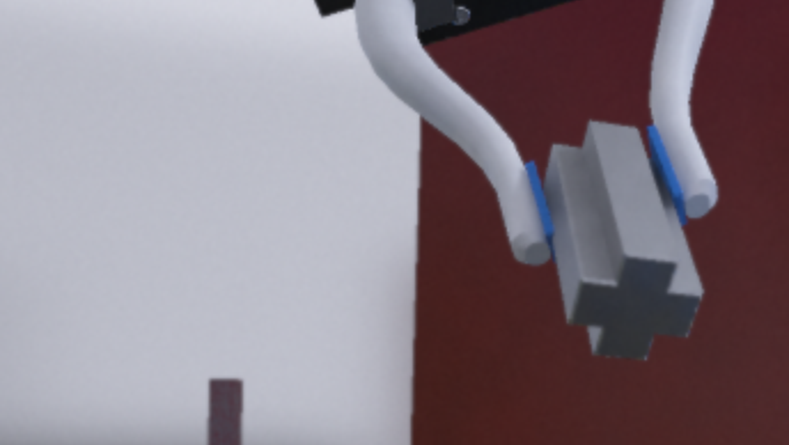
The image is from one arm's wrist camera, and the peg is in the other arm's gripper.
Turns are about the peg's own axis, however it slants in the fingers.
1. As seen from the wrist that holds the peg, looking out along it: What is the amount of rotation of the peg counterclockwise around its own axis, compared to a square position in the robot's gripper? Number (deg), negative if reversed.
26
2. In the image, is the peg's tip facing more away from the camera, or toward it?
toward
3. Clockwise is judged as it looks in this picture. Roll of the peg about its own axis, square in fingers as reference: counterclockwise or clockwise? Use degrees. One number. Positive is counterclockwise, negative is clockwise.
-26
